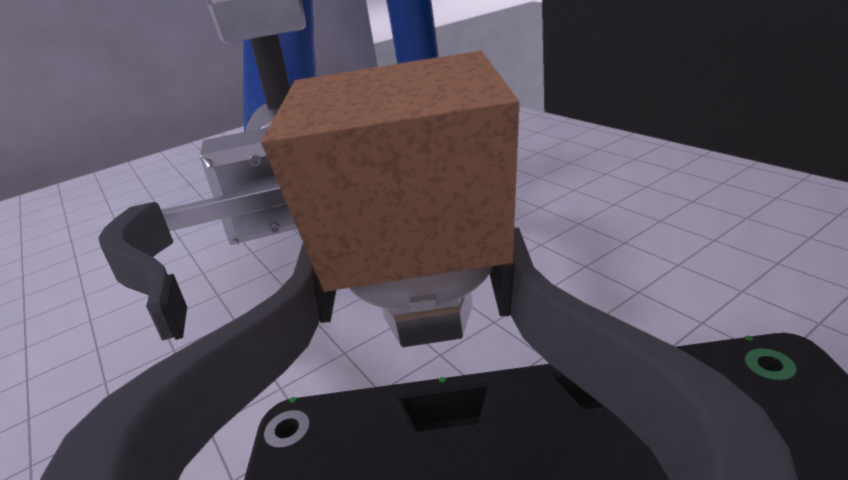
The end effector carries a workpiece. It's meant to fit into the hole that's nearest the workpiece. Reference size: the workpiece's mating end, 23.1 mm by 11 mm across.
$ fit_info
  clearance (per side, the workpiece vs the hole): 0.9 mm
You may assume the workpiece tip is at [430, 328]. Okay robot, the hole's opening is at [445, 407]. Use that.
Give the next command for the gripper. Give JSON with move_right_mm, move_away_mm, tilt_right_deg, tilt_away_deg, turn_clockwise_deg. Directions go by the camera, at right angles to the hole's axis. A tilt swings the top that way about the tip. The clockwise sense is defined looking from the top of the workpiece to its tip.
{"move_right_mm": 0.4, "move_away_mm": 0.3, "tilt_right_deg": 0, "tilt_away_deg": 1, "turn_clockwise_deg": 1}

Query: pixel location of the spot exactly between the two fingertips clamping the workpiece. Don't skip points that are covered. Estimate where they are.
[413, 250]

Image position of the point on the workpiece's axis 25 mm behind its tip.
[415, 244]

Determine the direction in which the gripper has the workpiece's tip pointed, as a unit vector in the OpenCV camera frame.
[0.14, 0.84, 0.52]

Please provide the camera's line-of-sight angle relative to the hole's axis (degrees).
42

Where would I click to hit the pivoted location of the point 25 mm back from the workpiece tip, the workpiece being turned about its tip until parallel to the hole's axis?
[416, 243]

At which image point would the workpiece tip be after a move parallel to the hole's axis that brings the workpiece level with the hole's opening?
[443, 408]
